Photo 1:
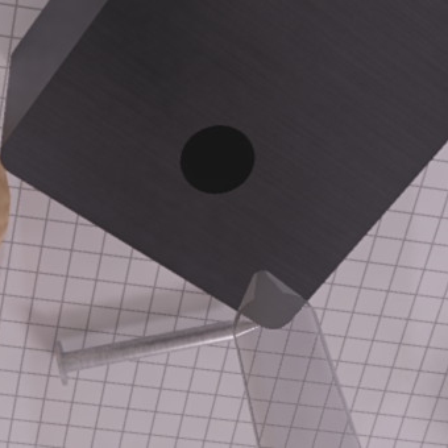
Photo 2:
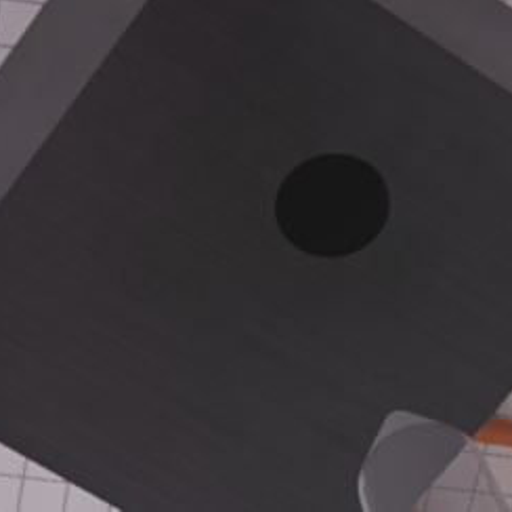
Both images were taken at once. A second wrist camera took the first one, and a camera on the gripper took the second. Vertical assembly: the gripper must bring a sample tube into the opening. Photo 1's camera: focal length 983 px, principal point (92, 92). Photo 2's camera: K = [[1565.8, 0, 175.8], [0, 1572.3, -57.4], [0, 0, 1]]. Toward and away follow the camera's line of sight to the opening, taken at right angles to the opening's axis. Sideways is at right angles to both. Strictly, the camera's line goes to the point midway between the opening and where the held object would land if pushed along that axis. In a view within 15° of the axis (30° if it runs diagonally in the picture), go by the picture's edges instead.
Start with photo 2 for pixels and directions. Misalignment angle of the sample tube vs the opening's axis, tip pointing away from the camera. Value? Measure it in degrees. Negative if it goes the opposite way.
6.2
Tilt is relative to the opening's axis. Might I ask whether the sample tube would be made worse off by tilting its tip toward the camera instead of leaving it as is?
No
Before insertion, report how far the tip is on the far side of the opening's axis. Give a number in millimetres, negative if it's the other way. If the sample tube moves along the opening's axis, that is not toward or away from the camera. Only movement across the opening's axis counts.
0.7
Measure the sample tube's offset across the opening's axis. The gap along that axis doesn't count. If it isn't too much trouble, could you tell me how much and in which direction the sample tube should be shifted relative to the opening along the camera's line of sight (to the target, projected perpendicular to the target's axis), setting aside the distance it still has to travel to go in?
0.7 mm toward the camera
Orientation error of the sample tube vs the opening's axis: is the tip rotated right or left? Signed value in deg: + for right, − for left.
-3.3
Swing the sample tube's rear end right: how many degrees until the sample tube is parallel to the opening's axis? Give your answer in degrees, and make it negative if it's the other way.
-3.3
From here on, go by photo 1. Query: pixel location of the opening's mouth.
(217, 160)
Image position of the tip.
(262, 278)
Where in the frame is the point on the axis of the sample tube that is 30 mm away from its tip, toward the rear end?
(303, 430)
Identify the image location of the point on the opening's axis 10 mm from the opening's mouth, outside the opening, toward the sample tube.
(226, 182)
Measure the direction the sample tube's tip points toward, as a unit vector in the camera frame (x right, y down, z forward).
[-0.02, -0.45, 0.89]
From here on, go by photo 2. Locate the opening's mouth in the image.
(332, 206)
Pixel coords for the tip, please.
(399, 424)
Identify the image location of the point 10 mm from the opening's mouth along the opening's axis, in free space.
(343, 245)
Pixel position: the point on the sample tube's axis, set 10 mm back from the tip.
(421, 478)
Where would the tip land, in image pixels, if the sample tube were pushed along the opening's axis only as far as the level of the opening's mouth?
(336, 209)
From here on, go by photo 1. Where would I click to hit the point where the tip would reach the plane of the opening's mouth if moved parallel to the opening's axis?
(214, 157)
